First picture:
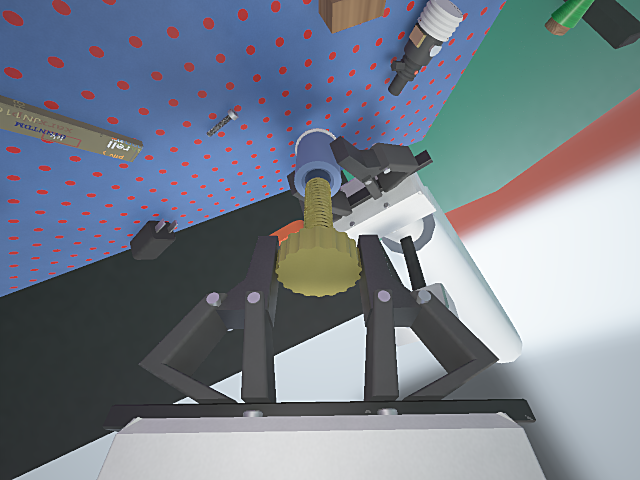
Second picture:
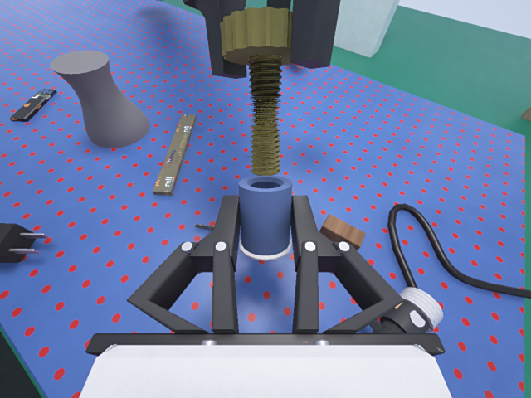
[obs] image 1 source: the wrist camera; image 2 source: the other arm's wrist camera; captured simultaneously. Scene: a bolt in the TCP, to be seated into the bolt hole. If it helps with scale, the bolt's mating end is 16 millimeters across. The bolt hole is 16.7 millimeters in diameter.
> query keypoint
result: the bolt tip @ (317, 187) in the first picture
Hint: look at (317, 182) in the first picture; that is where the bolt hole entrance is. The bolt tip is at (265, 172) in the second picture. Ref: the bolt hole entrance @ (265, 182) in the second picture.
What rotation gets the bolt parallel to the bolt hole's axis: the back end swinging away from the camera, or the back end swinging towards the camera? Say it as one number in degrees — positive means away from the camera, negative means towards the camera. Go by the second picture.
0
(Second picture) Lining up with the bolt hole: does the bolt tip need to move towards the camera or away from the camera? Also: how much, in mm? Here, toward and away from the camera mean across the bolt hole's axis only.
0.0 mm
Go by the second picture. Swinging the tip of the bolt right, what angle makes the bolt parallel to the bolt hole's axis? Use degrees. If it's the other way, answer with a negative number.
0
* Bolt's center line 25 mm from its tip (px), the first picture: (318, 215)
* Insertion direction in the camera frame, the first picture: [-0.01, -0.74, 0.68]
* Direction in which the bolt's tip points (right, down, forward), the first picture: [-0.01, -0.74, 0.68]
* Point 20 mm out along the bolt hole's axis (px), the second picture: (265, 145)
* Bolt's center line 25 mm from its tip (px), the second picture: (265, 123)
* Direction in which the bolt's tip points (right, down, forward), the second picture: [0.00, 0.93, 0.37]
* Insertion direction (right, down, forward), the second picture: [0.00, 0.93, 0.37]
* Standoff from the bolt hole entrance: 5.8 mm
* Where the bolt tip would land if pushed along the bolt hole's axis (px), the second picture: (265, 182)
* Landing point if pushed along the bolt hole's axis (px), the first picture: (317, 182)
